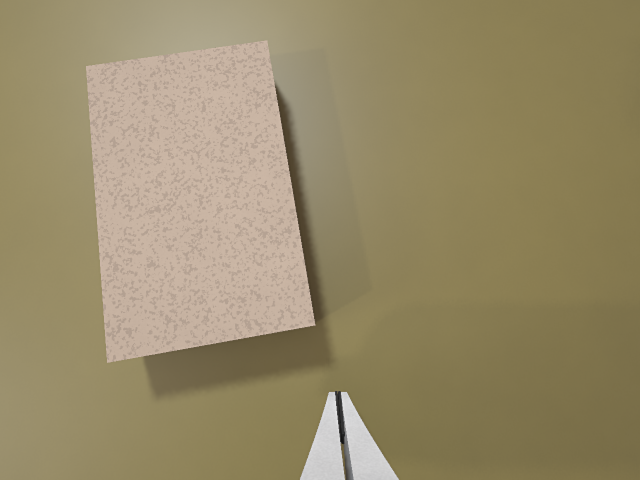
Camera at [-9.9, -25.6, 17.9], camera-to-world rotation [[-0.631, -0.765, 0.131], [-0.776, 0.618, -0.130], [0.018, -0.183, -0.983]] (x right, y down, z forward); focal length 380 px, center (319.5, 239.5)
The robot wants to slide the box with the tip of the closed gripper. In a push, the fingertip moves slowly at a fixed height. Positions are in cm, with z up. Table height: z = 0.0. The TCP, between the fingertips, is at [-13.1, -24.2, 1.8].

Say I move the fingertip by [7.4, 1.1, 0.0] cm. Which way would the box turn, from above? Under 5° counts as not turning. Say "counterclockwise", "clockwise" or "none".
clockwise
